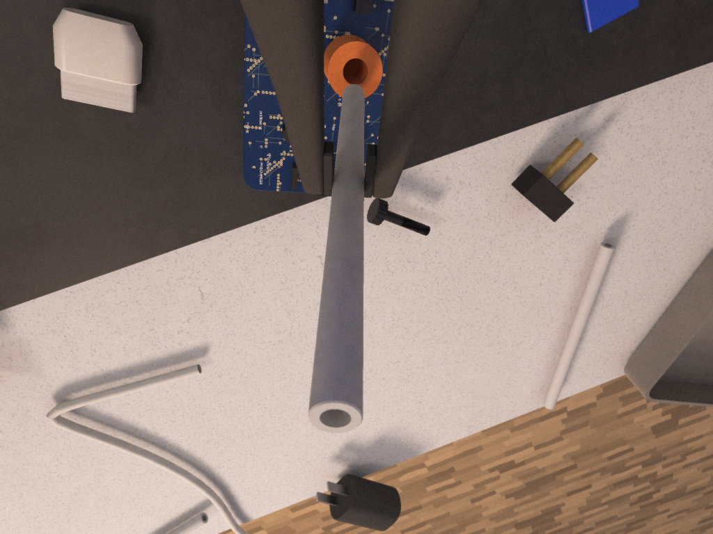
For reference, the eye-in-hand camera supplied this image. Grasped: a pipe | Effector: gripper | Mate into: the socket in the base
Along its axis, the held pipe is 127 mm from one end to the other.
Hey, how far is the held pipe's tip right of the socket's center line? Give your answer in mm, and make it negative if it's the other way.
-1.2
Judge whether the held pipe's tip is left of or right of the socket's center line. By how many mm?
1.2 mm left
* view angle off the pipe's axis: 18.8 deg
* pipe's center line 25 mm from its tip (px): (352, 123)
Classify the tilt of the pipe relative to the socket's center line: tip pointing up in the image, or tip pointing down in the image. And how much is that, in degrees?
5.3 deg up
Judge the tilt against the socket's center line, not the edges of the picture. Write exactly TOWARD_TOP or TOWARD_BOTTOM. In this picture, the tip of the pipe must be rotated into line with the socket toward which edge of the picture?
TOWARD_BOTTOM
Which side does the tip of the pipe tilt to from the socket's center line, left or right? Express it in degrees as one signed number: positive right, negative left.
+10.2
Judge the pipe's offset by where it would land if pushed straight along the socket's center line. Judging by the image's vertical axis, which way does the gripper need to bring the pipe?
Up
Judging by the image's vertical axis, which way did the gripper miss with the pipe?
Down
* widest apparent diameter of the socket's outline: 27 px
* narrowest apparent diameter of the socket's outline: 25 px
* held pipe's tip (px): (353, 95)
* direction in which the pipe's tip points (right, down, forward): [0.01, -0.62, 0.78]
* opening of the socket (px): (355, 71)
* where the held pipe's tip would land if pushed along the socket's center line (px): (352, 92)
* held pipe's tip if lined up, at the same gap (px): (357, 73)
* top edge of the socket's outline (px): (355, 58)
